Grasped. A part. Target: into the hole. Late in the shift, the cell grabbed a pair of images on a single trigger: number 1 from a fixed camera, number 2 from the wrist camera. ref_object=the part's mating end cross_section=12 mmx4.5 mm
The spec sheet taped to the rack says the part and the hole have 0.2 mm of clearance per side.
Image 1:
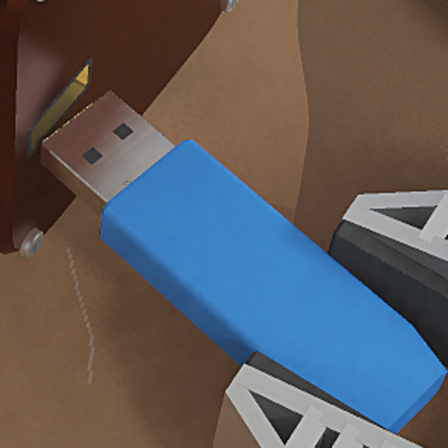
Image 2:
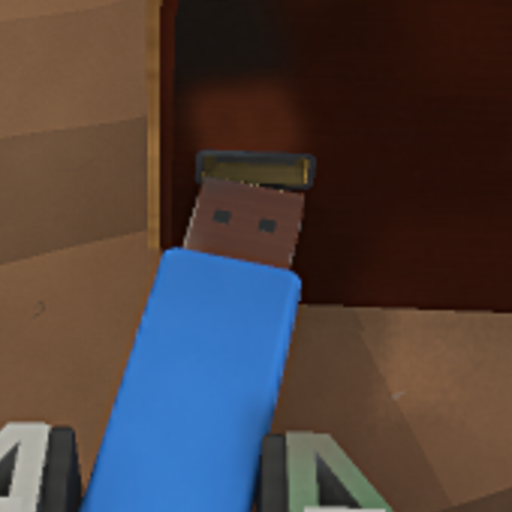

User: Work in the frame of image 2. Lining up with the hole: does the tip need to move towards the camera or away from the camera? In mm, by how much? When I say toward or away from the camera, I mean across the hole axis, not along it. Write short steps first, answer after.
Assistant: Image 2: tip at (253, 195), hole at (255, 170)
Image 1: tip at (74, 125), hole at (60, 107)
Let g be the gap along the axis, d the offset away from image 2's camera, and s the offset to the right in image 2
s ≈ -0.1 mm
In image 2 it looks 3.1 mm out along the axis: 0.76 g + 0.65 d = 3.1
In image 1 it looks 2.7 mm out along the axis: 0.95 g + 0.27 d + 0.14 s = 2.7
Solving: g = 2.2 mm, d = 2.1 mm
So: Towards, 2.1 mm

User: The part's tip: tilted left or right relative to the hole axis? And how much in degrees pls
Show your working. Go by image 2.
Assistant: Tip at (253, 195)
30 mm back along its center line: (193, 417)
If it were straight, that would be at (254, 424)
The difference has a component of 61.1 px left
At about 9.82 px/mm, that's 61.1 / 9.82 = 6.2 mm
Its back end leans asin(6.2 / 30) = 12° that way, so its tip points right
So: Right, 12°
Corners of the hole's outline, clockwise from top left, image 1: (88, 62), (86, 86), (30, 151), (31, 128)
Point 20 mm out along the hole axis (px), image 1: (198, 186)
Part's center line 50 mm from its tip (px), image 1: (388, 400)
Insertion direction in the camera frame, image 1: [-0.82, -0.45, 0.35]
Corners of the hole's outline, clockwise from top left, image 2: (203, 154), (309, 158), (305, 185), (202, 181)
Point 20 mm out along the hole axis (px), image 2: (255, 311)
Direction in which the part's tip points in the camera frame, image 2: [0.24, -0.74, 0.62]
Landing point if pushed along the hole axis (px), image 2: (253, 181)
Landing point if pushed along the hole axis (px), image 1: (59, 116)

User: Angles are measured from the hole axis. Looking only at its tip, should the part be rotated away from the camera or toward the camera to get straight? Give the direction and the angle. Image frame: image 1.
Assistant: Toward the camera, 6°

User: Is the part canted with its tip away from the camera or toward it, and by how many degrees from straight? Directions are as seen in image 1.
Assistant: Tip away from the camera, 6°
